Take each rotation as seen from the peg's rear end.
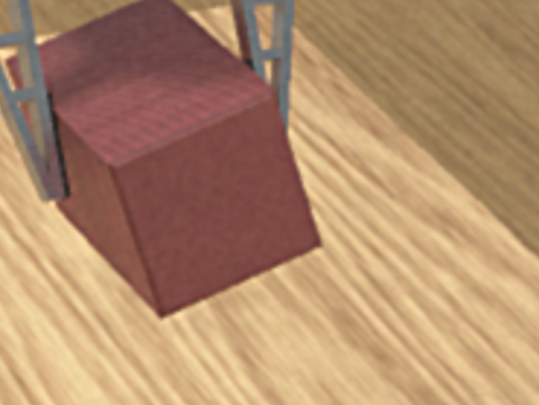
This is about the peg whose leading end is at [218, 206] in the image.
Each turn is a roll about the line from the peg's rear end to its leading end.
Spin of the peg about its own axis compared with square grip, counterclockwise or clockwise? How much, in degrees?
Clockwise, 15.2°
